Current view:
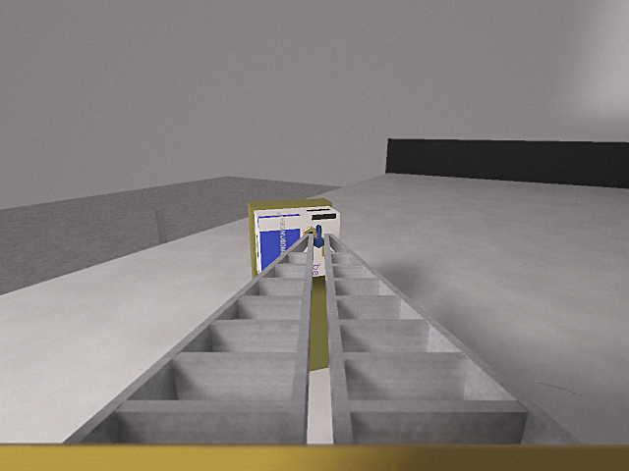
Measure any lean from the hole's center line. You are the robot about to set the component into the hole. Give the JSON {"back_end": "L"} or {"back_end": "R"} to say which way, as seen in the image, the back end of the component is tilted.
{"back_end": "L"}

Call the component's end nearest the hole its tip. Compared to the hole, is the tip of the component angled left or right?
Right.

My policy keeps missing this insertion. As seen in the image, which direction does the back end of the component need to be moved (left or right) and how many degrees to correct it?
Right, 17 degrees

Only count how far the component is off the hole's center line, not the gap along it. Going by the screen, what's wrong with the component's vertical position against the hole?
It's high

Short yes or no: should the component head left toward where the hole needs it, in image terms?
Yes
